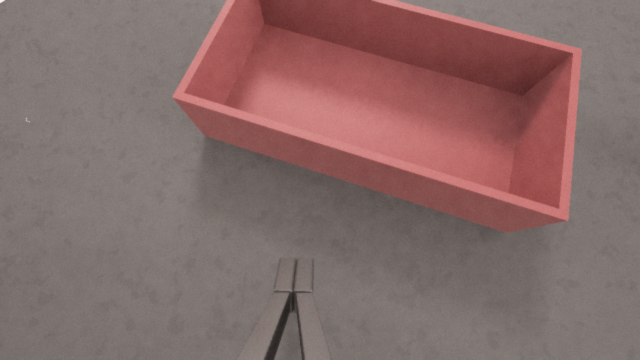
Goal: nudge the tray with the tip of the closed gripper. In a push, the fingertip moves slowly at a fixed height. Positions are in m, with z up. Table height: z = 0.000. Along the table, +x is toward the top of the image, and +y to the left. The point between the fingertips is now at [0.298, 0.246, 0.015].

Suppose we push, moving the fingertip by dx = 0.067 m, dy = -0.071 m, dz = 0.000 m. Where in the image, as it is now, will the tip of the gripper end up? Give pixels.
[427, 141]

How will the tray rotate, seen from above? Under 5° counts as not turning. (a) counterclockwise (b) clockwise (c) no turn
a
